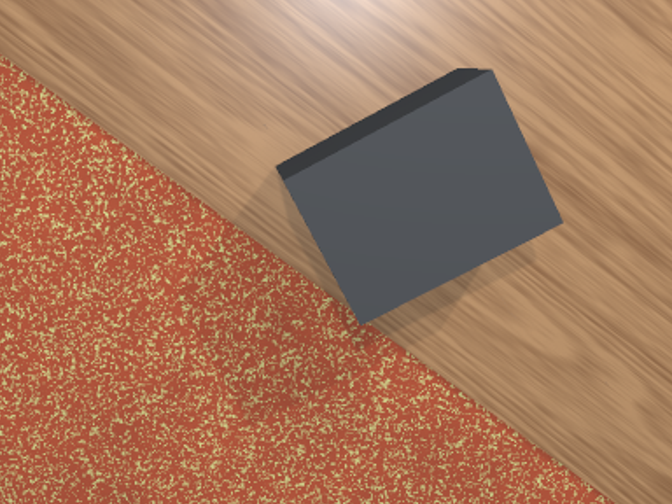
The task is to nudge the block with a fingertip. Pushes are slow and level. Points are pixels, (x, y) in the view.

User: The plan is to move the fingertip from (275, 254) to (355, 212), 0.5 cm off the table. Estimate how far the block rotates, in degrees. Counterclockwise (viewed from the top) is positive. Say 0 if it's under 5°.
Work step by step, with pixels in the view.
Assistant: In the view, it goes mostly right.
The center of mass is at (410, 192). Projected to the push's height, it's at (401, 186).
The push's line passes through the center of mass.
Pushing right, through the center of mass, slides it with almost no turn.
Answer: 0
